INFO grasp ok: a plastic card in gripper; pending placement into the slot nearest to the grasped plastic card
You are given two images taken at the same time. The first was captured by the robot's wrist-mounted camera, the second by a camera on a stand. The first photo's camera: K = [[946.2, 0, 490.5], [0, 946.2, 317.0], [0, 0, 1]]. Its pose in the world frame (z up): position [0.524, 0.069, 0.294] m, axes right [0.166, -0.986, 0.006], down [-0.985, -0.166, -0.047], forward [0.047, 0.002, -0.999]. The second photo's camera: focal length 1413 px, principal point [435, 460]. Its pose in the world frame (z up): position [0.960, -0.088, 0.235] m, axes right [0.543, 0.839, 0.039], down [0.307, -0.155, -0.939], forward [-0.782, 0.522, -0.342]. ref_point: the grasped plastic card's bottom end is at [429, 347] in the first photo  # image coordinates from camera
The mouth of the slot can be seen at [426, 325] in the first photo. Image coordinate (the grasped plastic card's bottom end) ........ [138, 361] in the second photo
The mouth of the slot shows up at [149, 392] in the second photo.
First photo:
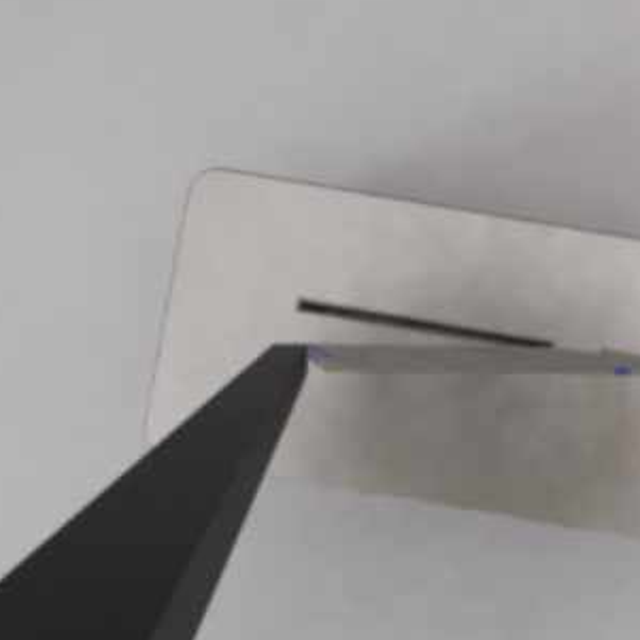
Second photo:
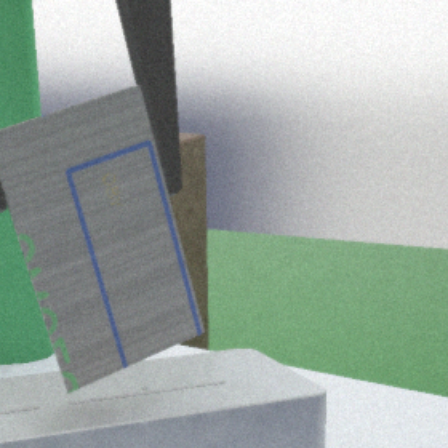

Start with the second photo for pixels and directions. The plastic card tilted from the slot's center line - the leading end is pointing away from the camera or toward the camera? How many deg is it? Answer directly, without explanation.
Away, 5°
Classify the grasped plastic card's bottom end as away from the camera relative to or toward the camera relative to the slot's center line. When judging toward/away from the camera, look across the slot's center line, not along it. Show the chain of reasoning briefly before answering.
Leading end at [138, 361], slot at [149, 392]
Gap along the axis ≈ 9.7 mm
Pushed straight in, it lands at [139, 389]
Its miss has a component of 3.1 px away from the camera
Scale that way ≈ 0.88 px/mm
Offset = 3.1 / 0.88 = 3.5 mm
=> Away
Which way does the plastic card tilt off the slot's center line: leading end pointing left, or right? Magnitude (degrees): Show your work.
Leading end at [138, 361]
50 mm back along its center line: [96, 219]
If it were straight, that would be at [133, 213]
The difference has a component of 36.2 px left
At about 3.19 px/mm, that's 36.2 / 3.19 = 11.3 mm
Its rear end leans asin(11.3 / 50) = 13° that way, so its leading end points right
=> Right, 13°
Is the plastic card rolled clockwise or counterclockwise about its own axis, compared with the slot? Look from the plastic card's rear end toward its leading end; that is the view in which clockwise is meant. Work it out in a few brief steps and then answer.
Across its leading end, its midline runs from [71, 391] to [200, 333]
Matched to the slot, that would run from [66, 389] to [206, 335]
So it's rolled about 9° counterclockwise
=> Counterclockwise
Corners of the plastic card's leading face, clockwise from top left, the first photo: [301, 343], [549, 347], [549, 351], [300, 347]
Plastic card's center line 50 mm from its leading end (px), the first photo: [487, 357]
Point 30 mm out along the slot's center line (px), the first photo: [416, 319]
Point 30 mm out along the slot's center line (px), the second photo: [147, 305]
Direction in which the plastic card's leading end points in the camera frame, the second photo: [0.17, 0.88, 0.45]
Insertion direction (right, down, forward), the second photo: [-0.04, 0.94, 0.34]
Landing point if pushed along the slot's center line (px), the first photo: [431, 348]
